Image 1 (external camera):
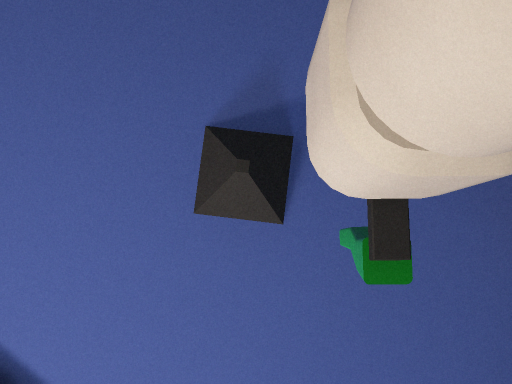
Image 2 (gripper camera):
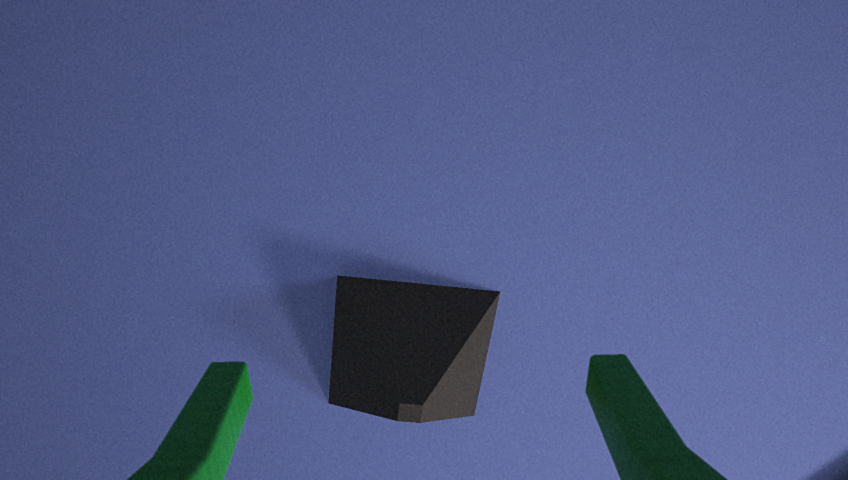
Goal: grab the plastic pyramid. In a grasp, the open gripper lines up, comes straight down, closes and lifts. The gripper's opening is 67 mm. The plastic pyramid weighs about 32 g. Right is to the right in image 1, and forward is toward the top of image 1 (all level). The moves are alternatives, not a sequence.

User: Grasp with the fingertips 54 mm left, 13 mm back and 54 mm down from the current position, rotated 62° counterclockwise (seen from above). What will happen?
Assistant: It slips out of the fingers as they lift.

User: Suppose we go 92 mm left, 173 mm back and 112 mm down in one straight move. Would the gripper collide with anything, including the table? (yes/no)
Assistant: yes

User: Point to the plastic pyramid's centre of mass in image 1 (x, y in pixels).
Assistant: (243, 172)
